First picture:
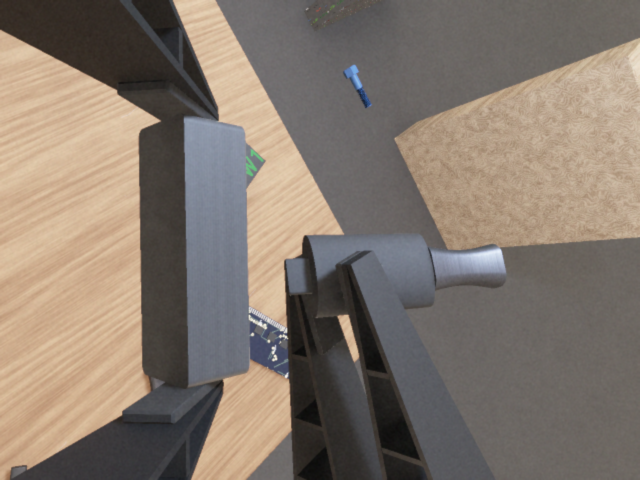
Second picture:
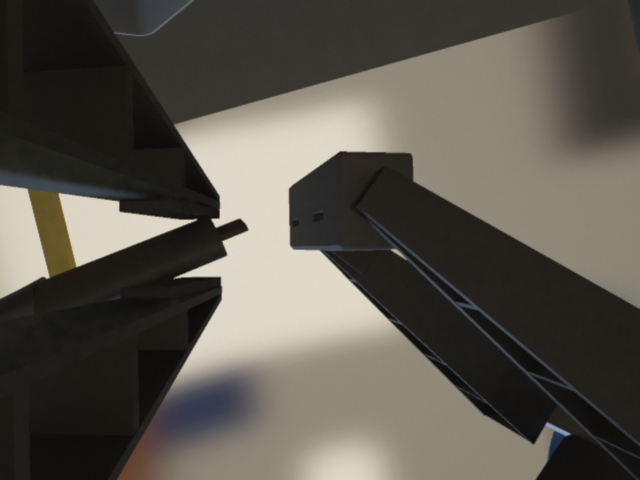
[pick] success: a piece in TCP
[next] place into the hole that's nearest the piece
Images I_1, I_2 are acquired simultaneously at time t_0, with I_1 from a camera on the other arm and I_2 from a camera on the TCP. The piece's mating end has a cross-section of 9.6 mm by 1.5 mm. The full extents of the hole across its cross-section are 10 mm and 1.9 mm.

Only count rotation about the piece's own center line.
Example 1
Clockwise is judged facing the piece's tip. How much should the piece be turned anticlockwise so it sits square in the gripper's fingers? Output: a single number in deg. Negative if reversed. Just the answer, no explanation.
-15
